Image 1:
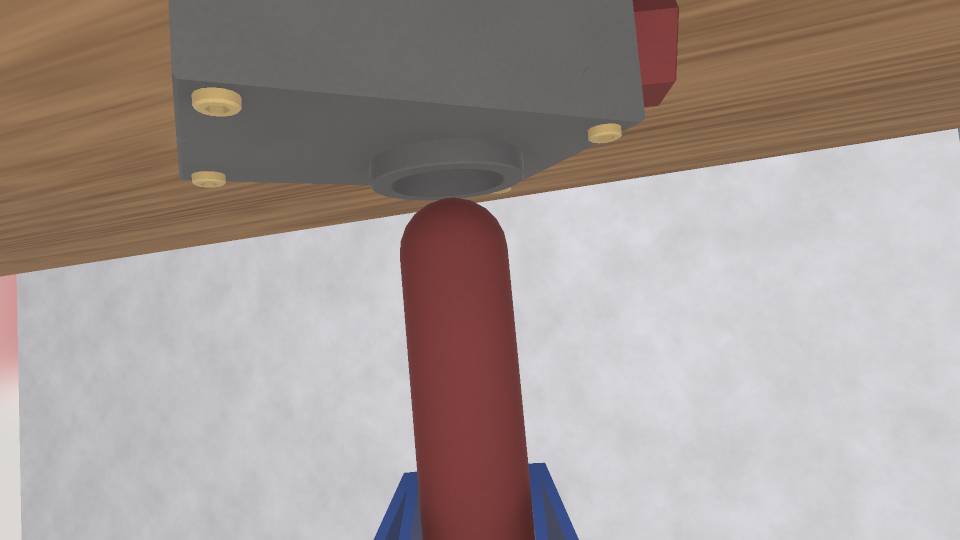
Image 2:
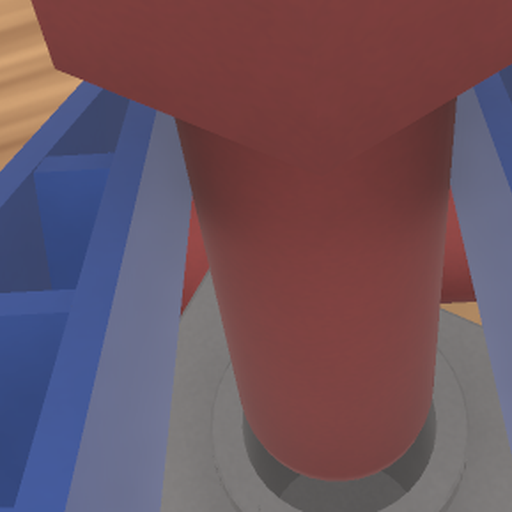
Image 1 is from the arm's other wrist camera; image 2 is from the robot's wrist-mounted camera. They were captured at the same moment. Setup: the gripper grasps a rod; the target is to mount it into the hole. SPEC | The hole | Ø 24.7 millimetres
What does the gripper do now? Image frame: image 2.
It's lined up and straight, so guide it straight in.
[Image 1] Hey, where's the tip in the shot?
(449, 200)
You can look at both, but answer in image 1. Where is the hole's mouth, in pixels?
(448, 184)
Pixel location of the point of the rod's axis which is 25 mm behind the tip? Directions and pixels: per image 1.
(459, 316)
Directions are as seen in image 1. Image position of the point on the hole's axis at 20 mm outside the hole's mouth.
(455, 276)
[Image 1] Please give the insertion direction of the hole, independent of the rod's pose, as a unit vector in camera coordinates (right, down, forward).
[-0.08, -0.99, 0.08]
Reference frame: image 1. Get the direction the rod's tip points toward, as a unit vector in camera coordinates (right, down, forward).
[-0.09, -0.99, 0.08]
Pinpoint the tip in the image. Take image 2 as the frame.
(338, 415)
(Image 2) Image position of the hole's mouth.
(338, 420)
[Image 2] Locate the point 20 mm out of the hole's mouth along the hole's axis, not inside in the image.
(335, 358)
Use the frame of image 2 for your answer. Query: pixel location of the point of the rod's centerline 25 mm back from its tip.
(332, 331)
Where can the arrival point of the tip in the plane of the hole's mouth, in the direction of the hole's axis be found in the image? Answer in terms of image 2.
(338, 425)
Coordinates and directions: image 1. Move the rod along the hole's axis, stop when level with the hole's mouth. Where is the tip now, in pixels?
(448, 183)
